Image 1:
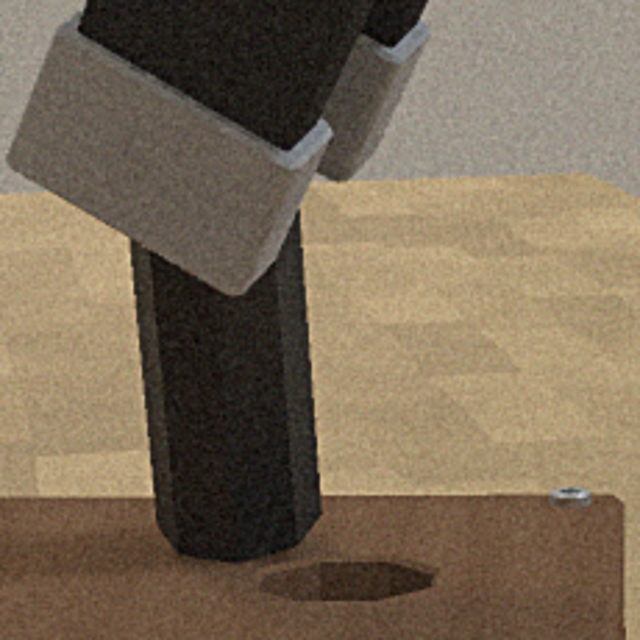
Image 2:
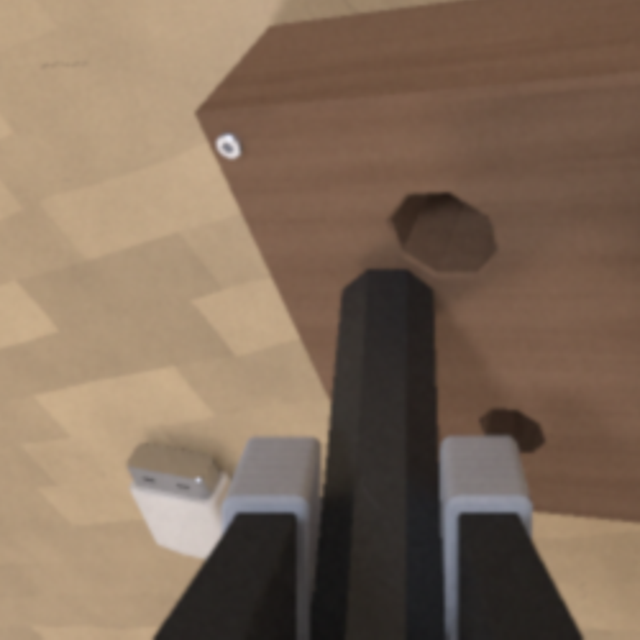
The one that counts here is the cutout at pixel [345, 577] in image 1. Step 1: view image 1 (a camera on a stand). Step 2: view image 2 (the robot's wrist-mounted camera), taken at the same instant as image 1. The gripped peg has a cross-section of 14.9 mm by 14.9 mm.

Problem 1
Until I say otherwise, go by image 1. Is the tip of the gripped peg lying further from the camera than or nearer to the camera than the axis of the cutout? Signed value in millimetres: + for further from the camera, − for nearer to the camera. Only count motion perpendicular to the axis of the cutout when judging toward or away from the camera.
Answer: 13.7
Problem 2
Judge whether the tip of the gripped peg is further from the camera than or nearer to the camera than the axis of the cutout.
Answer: further
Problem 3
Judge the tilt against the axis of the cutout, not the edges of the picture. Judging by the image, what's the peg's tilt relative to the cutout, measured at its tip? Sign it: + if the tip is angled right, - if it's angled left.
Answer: 3°
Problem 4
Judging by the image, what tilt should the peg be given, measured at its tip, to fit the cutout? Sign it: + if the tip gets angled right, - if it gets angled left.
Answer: -3°
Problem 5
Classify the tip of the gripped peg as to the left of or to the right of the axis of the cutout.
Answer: left
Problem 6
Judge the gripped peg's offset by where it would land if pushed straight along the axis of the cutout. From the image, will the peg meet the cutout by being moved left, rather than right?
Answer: No
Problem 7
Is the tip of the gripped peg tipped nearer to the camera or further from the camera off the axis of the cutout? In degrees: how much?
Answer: further, 18 degrees
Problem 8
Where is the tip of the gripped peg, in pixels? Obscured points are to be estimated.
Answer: [239, 520]
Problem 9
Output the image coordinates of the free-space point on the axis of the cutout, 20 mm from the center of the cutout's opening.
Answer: [342, 365]
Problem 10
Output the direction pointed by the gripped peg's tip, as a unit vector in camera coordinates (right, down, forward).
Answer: [0.03, 0.93, 0.37]
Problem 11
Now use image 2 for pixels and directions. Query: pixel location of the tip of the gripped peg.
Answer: [387, 303]
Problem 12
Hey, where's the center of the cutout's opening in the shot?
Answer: [442, 236]
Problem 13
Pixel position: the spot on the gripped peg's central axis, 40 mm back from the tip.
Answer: [381, 536]
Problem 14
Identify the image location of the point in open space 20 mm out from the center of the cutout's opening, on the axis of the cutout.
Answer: [403, 336]
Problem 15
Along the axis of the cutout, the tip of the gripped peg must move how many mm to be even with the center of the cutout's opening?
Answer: 2.6 mm
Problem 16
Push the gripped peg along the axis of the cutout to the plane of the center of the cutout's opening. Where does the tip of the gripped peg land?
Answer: [392, 291]
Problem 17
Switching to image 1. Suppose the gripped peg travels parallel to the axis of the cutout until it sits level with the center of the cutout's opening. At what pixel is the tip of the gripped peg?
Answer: [240, 546]
